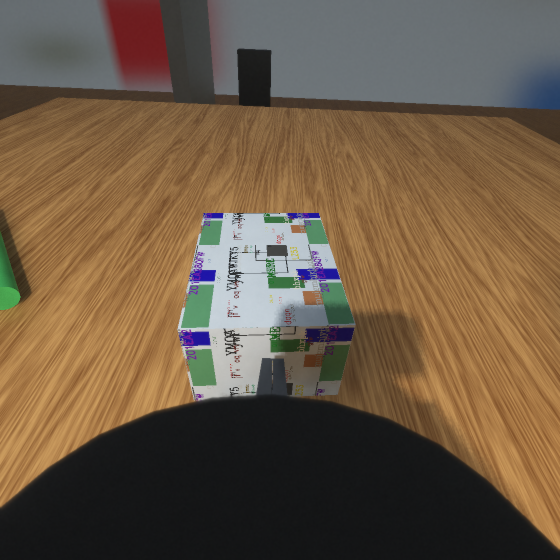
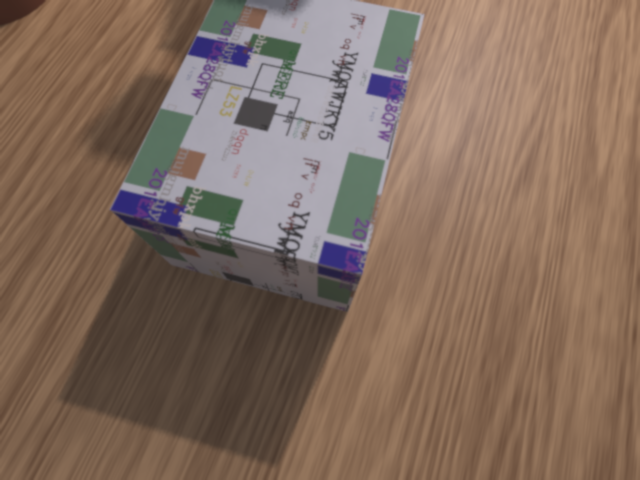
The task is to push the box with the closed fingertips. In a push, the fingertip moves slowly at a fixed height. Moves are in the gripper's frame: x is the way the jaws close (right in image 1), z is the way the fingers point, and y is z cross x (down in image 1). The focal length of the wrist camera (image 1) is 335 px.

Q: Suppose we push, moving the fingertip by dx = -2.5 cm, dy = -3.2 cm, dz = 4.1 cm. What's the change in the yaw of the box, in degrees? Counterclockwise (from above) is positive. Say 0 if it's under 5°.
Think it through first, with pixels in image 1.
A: The push goes from (272, 379) to (232, 301).
In image 1, it goes mostly up.
The center of mass is at (264, 295). Projected to the push's height, it's at (264, 265).
The push's line passes left of the center of mass.
Pushing up, left of the center of mass, turns it clockwise.
Answer: -13
